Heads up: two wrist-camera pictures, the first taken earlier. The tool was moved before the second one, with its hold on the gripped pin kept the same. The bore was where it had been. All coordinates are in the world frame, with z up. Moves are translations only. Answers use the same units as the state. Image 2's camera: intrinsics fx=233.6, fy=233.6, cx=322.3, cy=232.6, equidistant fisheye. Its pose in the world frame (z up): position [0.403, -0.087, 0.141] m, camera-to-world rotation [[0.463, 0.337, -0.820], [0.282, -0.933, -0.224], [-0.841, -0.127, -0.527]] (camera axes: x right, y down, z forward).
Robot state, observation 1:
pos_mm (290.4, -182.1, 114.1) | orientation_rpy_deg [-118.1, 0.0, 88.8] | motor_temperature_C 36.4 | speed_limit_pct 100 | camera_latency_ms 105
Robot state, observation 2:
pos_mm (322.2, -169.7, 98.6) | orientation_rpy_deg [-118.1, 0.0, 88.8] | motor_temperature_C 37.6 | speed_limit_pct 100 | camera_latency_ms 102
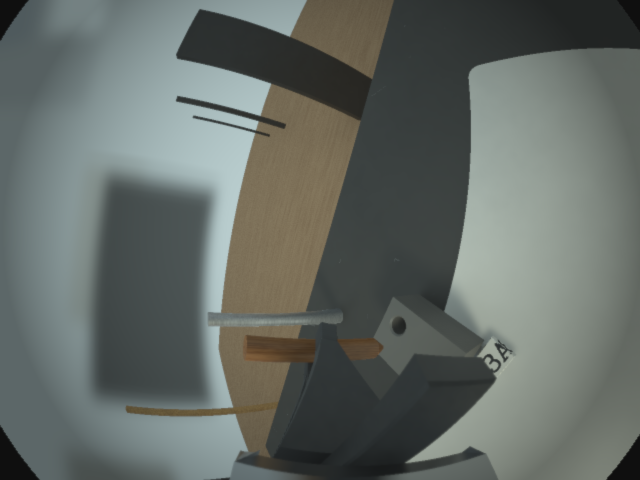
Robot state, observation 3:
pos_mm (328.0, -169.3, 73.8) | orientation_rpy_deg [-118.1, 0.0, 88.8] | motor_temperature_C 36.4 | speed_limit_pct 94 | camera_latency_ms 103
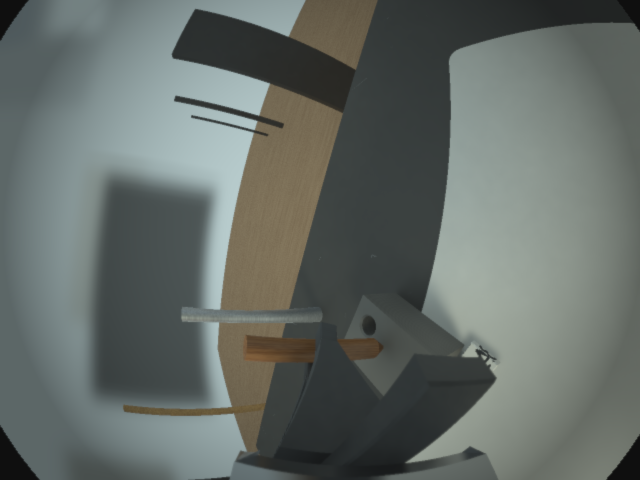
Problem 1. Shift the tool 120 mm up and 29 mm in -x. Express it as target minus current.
(-29.0, 0.0, 120.0)
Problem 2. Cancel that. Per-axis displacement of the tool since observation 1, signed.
(37.6, 12.8, -40.3)
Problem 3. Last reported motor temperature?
36.4 C
